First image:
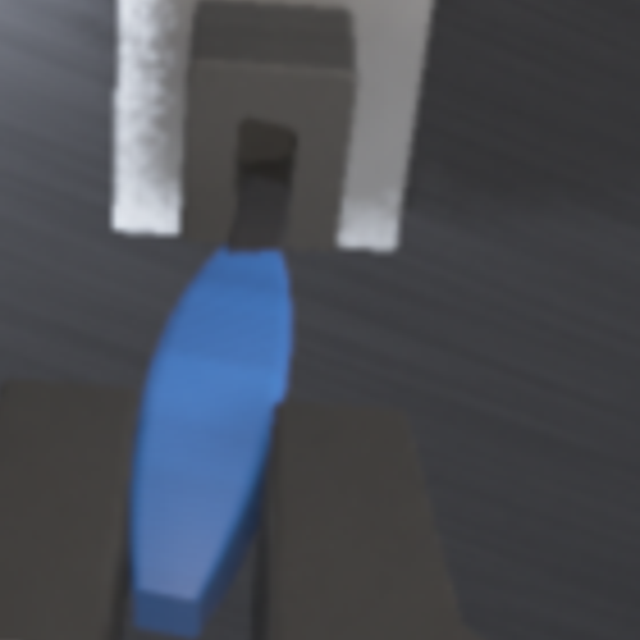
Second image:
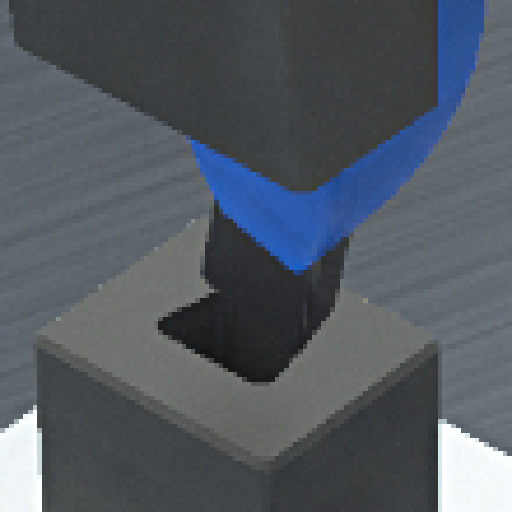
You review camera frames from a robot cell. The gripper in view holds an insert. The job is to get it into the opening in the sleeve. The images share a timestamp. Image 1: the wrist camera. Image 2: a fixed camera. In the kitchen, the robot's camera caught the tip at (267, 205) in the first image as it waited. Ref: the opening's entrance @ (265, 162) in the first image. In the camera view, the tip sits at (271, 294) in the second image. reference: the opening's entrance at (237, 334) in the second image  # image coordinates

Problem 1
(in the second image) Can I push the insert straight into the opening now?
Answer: No. Swing the insert's rear end 7° left and 18° farther from the camera, pivoting on its tip. Shift the insert 2 mm left and 1 mm farther from the camera. Then slide it straight in.
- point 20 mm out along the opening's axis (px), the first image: (260, 303)
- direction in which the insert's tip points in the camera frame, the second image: [-0.14, 0.56, 0.82]
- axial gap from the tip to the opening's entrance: 3 mm
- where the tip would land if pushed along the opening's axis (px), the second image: (272, 347)
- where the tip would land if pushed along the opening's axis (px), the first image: (267, 185)
